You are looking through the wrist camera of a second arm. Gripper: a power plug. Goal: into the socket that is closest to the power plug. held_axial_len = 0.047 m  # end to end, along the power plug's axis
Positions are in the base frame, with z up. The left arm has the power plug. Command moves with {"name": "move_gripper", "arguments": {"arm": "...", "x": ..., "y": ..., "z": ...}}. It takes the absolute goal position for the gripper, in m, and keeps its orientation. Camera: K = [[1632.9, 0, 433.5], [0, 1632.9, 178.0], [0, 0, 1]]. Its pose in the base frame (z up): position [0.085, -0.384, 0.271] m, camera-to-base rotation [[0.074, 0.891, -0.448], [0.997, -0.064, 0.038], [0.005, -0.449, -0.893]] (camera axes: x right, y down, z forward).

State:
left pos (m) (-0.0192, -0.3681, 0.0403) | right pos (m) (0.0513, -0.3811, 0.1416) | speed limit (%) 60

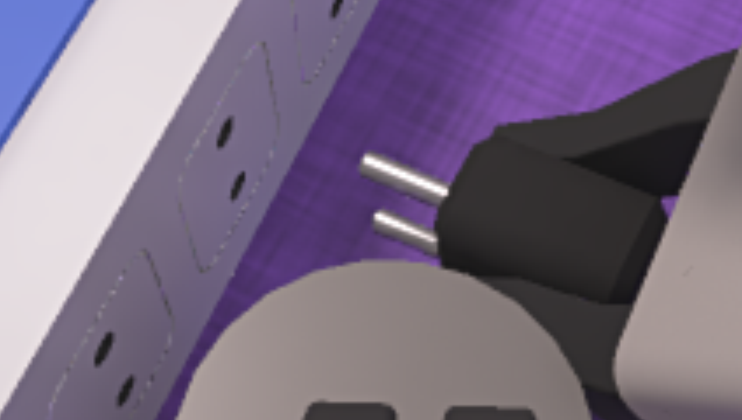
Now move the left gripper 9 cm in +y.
{"name": "move_gripper", "arguments": {"arm": "left", "x": -0.0192, "y": -0.2781, "z": 0.0403}}
